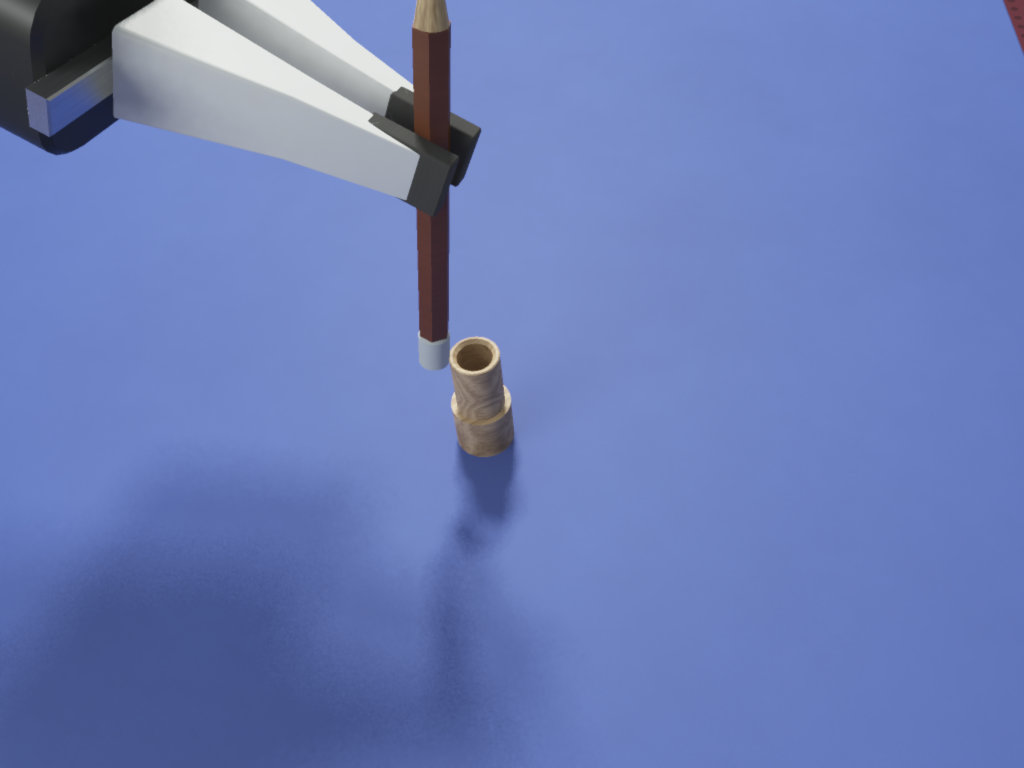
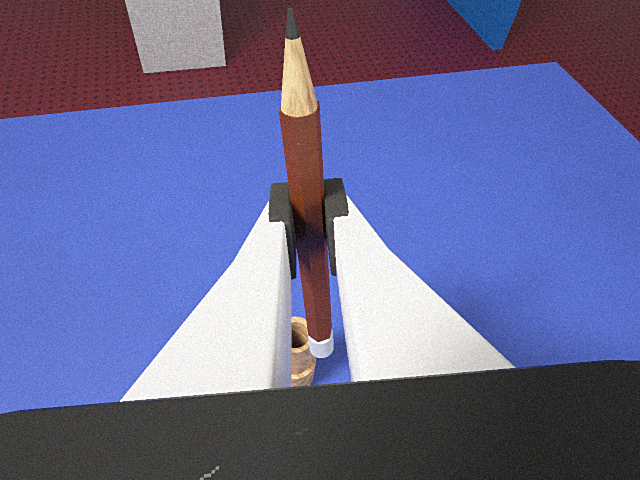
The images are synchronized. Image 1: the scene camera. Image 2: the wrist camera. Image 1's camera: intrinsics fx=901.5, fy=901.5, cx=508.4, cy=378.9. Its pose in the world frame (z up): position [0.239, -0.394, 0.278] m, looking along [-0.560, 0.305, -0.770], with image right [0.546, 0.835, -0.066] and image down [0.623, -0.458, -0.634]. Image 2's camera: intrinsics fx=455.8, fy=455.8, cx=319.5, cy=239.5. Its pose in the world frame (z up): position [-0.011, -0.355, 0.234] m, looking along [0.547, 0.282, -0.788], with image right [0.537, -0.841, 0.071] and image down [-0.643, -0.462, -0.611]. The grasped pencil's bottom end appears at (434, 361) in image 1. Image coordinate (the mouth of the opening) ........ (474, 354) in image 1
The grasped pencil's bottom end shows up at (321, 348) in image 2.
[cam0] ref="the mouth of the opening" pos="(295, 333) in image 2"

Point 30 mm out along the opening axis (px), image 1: (464, 289)
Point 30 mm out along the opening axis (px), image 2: (297, 297)
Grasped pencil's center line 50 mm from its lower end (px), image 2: (314, 271)
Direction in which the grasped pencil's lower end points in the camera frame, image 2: [0.05, 0.67, 0.74]
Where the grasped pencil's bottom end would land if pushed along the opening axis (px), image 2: (320, 353)
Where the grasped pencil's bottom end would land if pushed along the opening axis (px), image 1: (436, 371)
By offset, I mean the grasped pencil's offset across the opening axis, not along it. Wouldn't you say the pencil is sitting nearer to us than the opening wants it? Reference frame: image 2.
Yes
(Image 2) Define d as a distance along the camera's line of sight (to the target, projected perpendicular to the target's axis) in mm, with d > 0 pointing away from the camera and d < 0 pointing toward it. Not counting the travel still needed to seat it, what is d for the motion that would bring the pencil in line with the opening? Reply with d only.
7.4
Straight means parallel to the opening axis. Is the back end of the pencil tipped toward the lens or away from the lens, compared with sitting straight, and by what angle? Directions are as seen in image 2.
Away from the lens, 4°
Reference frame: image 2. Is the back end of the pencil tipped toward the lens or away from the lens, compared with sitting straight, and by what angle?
Away from the lens, 4°
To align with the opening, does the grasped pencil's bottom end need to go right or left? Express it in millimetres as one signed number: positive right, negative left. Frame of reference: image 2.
-11.5
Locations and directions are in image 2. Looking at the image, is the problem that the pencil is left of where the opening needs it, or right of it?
It's right of it.
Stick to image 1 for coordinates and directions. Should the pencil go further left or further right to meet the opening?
right
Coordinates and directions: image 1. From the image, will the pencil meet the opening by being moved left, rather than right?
No
